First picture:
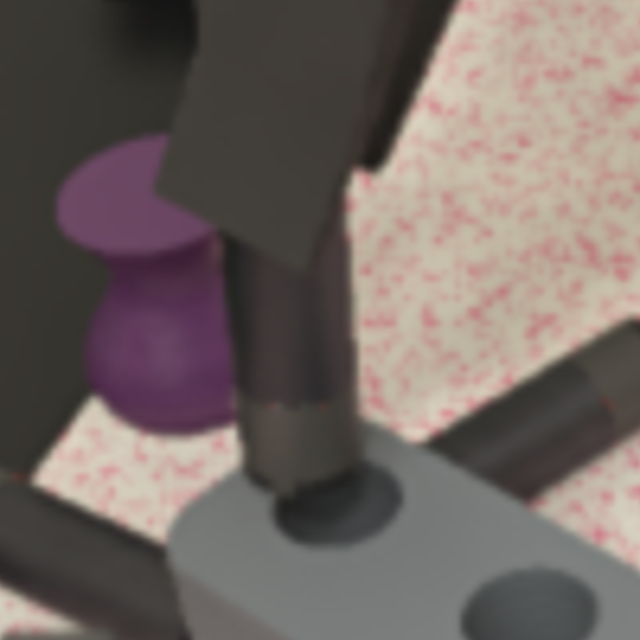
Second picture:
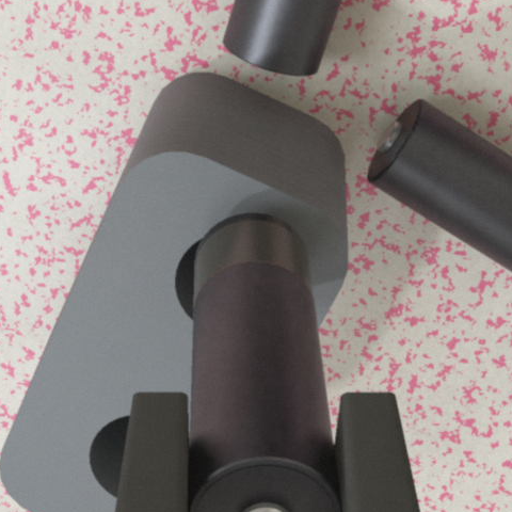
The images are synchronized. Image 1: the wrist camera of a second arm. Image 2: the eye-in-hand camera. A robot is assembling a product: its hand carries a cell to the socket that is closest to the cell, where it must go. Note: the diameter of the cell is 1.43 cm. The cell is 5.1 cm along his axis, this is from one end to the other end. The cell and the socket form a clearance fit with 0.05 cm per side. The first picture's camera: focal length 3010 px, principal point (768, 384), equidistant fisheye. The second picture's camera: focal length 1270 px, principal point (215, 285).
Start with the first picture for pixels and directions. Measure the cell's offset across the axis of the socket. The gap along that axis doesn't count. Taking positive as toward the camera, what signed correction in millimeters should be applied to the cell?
+4.6 mm
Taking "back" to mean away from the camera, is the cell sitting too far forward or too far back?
too far back
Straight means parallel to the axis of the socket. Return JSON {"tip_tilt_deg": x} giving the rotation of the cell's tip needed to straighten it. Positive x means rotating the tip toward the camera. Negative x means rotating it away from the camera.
{"tip_tilt_deg": -2}
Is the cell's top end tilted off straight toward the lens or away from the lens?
Away from the lens, 2 degrees.
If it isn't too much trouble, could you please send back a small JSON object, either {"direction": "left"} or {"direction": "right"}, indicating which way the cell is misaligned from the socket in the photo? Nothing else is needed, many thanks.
{"direction": "left"}
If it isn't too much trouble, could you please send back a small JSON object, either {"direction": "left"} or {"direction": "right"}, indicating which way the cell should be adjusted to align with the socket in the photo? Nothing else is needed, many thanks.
{"direction": "right"}
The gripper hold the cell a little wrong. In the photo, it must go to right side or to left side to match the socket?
Right side
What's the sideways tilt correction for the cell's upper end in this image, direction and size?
Left, 6°
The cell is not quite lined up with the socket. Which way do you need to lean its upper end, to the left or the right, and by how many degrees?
To the left, 6°
